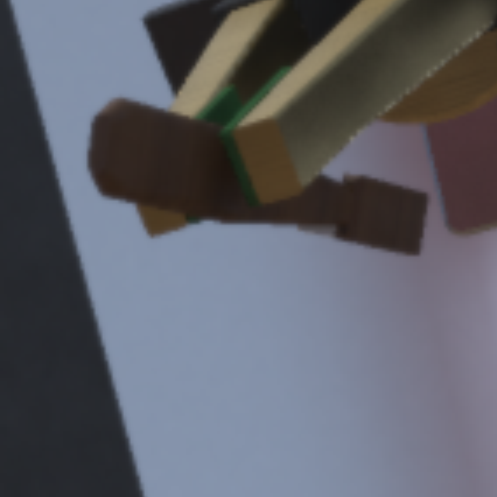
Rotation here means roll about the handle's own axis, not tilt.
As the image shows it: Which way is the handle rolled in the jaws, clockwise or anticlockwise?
Clockwise
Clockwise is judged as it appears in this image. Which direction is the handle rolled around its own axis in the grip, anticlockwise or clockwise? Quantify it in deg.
20° clockwise
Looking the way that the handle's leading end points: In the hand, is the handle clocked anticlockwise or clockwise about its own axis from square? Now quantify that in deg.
20° anticlockwise
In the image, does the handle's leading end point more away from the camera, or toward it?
Toward
